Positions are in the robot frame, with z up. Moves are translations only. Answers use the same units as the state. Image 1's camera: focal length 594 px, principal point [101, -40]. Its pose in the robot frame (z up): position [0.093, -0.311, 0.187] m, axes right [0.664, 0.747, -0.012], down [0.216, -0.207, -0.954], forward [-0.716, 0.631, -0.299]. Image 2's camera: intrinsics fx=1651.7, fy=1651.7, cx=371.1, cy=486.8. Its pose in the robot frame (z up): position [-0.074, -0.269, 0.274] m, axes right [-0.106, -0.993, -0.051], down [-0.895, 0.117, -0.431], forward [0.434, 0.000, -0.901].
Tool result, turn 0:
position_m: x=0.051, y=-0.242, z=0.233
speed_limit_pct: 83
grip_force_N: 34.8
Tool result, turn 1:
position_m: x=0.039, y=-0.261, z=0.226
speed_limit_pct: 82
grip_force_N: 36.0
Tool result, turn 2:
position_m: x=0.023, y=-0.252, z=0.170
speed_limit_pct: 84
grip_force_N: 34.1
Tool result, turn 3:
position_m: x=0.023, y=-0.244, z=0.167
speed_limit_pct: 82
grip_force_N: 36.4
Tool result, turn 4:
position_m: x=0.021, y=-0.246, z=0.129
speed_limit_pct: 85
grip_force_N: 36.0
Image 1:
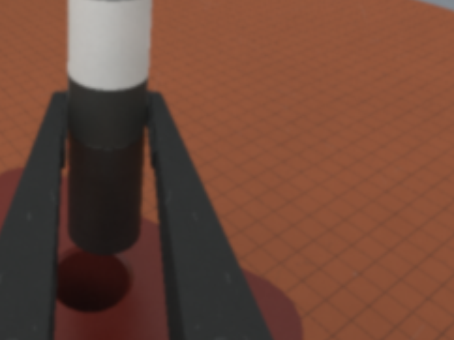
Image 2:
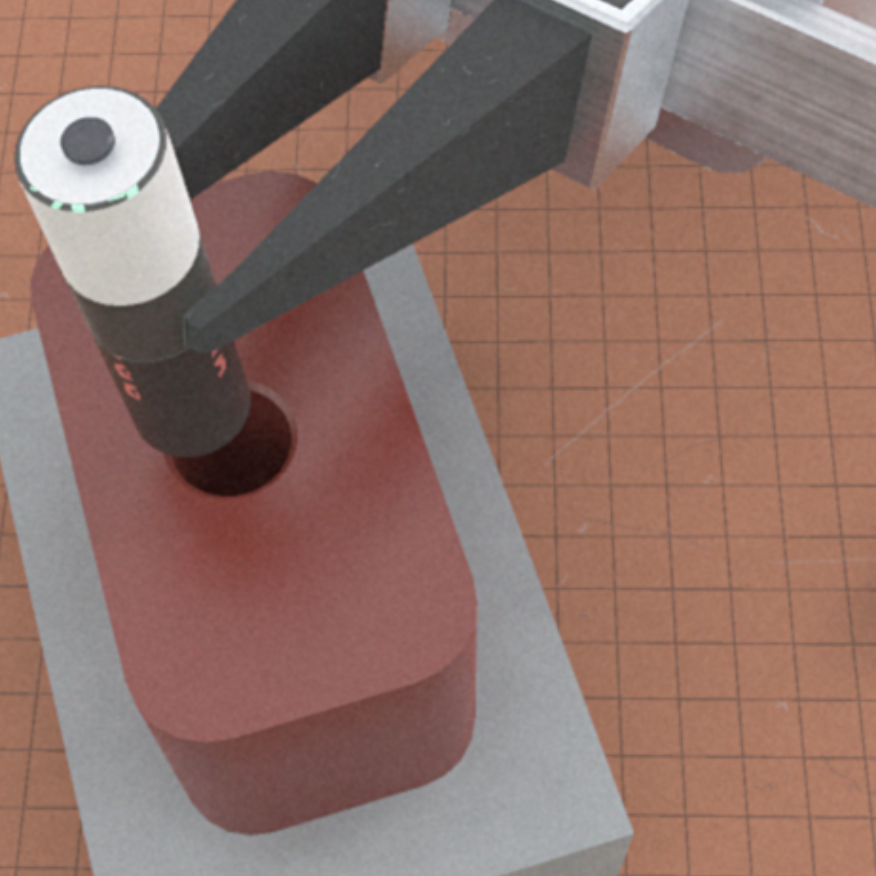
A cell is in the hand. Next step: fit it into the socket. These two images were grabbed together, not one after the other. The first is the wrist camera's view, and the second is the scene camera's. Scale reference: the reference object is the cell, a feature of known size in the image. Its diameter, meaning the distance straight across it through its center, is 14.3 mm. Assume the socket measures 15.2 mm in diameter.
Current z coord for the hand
0.129
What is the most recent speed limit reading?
85%
